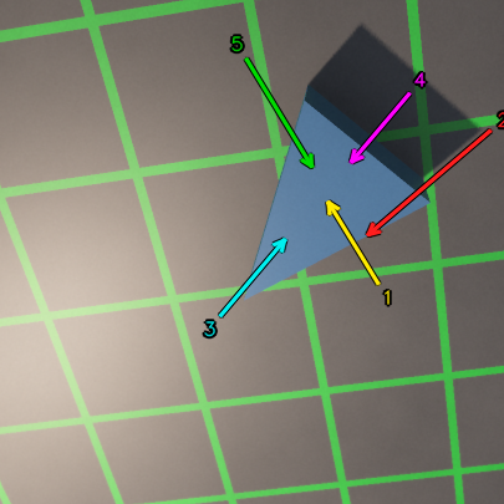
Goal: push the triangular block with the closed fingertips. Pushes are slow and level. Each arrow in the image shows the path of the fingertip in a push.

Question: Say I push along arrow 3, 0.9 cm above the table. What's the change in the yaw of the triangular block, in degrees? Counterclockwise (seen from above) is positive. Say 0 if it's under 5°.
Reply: 0
